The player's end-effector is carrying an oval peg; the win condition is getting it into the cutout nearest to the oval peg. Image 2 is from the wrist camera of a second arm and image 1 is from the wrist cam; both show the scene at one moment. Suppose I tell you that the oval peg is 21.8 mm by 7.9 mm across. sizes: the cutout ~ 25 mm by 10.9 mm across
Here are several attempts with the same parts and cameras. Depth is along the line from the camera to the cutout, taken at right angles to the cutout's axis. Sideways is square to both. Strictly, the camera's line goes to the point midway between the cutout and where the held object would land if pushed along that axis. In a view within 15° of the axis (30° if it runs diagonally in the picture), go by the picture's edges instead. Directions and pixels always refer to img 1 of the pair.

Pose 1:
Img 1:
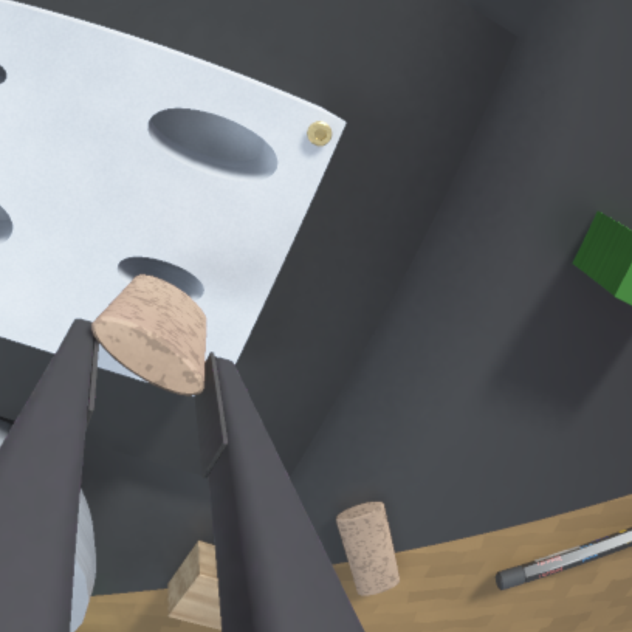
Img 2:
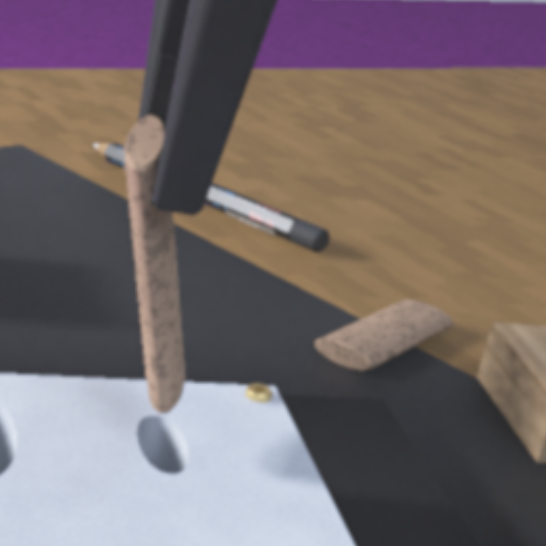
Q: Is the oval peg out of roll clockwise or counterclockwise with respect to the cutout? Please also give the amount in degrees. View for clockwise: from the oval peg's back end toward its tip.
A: 12 degrees clockwise

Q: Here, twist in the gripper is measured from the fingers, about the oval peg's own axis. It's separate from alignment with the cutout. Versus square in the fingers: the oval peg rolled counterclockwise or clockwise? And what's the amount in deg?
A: 14 degrees clockwise

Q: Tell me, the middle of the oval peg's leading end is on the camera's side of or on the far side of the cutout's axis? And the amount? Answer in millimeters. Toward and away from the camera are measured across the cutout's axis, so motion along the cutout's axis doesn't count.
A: 0.3 mm to the far side
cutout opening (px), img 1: (160, 279)

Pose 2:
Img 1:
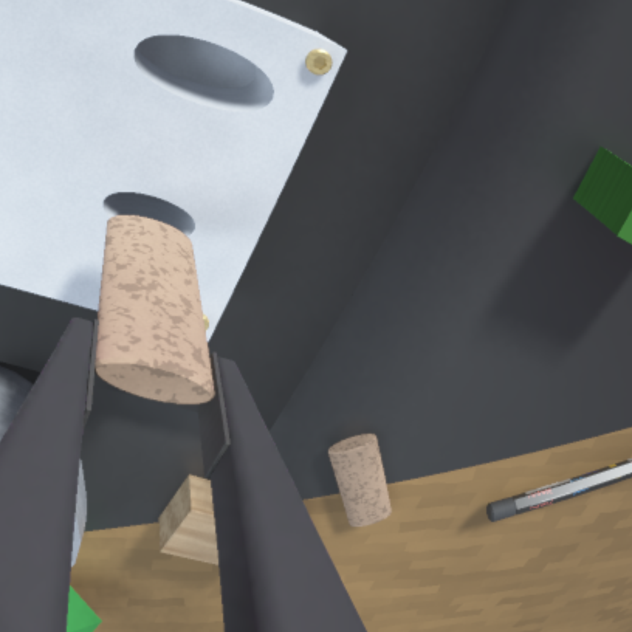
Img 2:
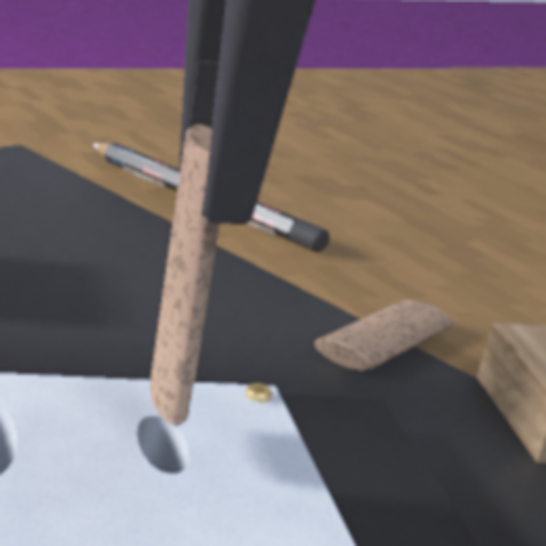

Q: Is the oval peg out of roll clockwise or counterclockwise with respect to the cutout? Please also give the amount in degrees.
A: 0 degrees

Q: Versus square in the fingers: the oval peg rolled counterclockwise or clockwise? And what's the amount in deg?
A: 0 degrees

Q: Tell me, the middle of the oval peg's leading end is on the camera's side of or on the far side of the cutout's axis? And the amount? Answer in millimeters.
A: 0.0 mm
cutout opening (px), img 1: (149, 215)

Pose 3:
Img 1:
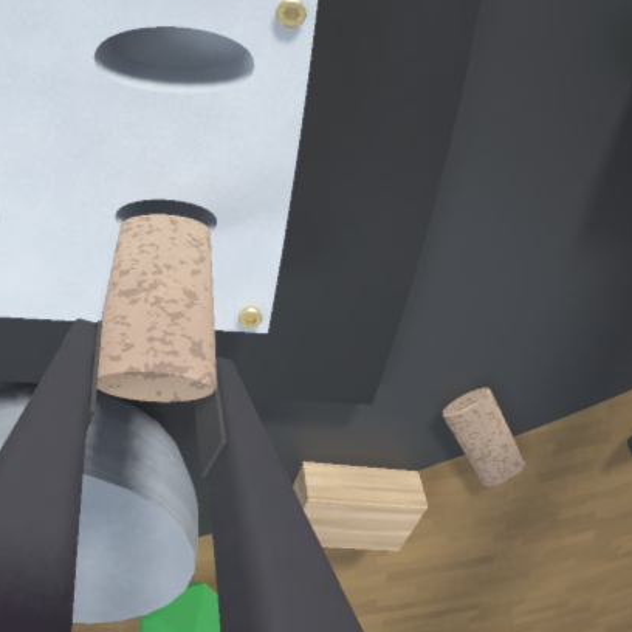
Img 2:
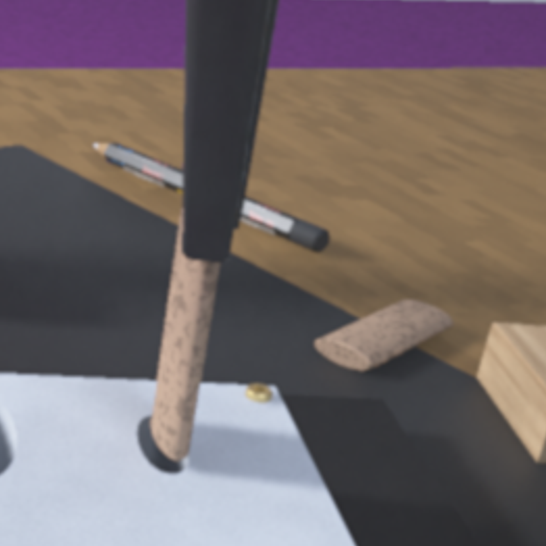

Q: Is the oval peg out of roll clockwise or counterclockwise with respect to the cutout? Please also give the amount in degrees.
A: 0 degrees

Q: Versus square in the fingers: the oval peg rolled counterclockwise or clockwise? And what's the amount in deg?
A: 17 degrees counterclockwise

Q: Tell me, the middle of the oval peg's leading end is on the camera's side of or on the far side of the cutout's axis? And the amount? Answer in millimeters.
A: 1.4 mm to the far side
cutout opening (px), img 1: (166, 219)

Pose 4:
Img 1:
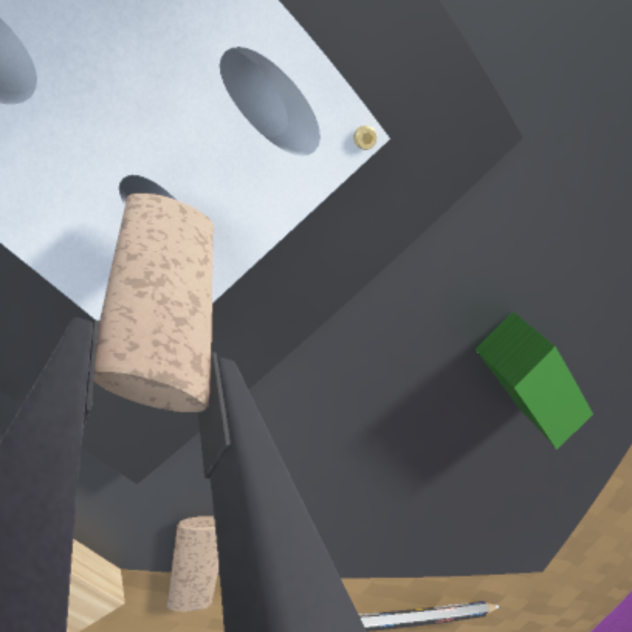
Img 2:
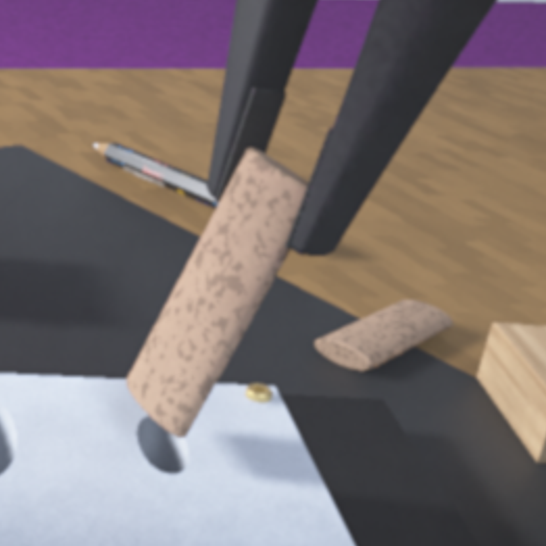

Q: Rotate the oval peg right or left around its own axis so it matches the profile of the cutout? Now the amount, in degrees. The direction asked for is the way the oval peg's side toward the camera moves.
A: 27 degrees right

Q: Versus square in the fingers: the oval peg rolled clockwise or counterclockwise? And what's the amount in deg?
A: 0 degrees

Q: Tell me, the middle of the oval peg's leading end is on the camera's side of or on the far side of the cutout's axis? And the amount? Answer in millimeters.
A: 1.3 mm to the camera's side
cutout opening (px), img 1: (157, 211)

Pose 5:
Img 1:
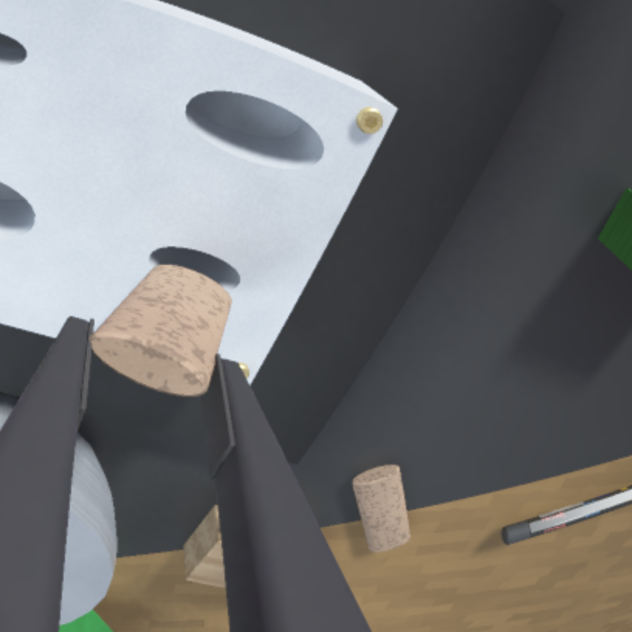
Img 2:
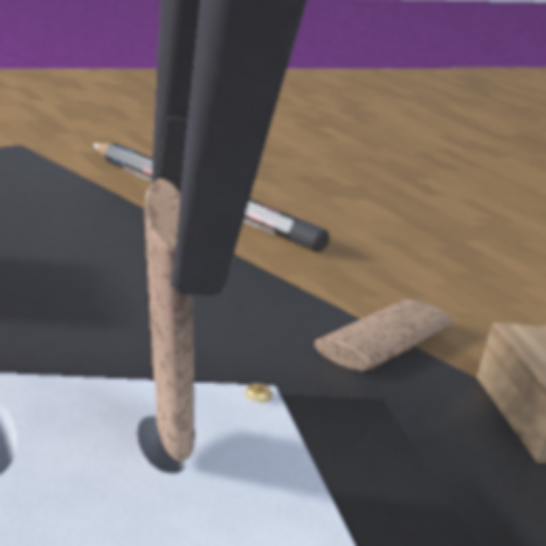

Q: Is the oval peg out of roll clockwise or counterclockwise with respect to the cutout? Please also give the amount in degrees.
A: 0 degrees

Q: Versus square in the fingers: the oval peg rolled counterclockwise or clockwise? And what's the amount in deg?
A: 2 degrees clockwise

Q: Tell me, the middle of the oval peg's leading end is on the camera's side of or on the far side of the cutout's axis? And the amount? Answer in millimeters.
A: 1.7 mm to the far side
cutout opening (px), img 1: (195, 269)

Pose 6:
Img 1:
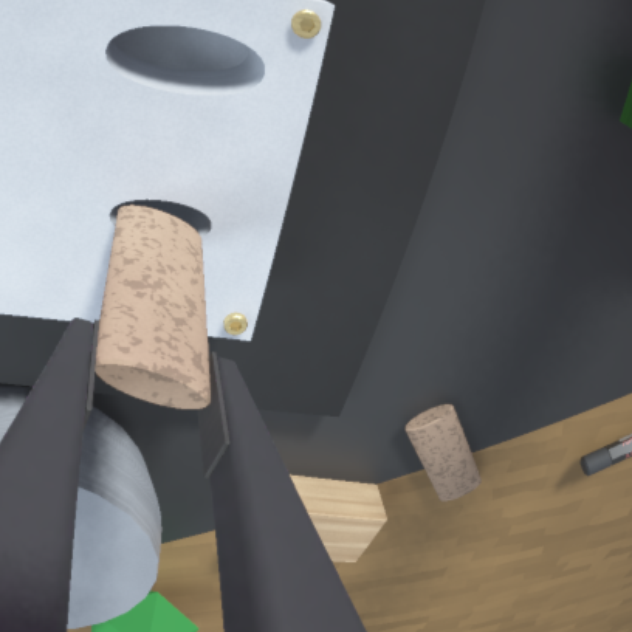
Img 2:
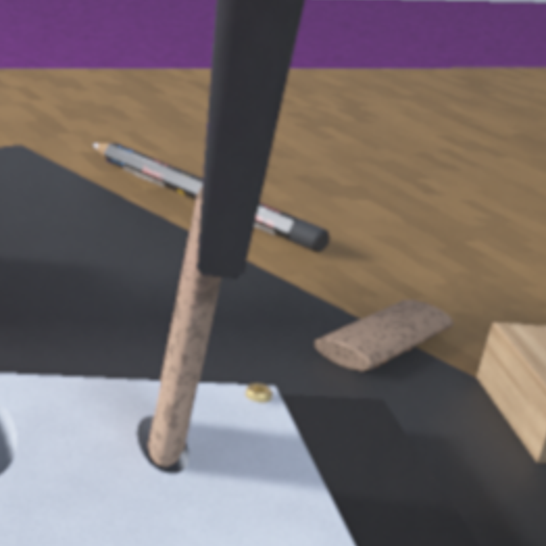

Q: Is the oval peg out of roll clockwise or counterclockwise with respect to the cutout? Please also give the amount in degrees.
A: 15 degrees clockwise

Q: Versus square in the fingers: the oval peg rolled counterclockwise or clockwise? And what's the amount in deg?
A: 4 degrees clockwise

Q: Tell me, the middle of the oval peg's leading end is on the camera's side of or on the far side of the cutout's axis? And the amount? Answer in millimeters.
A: 1.1 mm to the far side
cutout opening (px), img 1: (160, 220)
